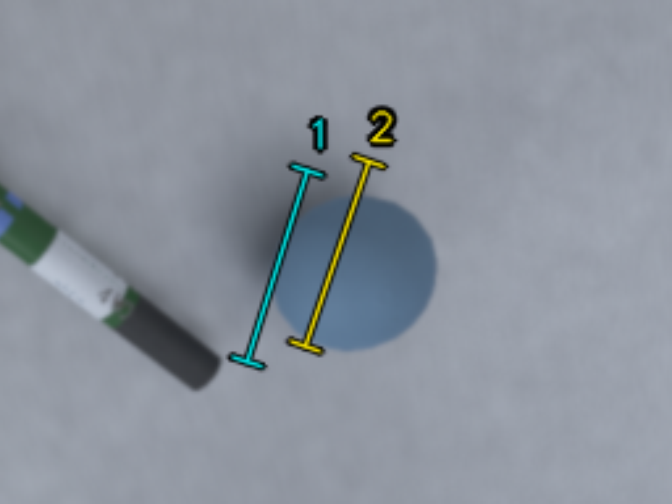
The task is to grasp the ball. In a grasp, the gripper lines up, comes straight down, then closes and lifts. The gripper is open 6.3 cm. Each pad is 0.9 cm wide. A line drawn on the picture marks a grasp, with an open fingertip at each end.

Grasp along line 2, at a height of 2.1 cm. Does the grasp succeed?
Yes.
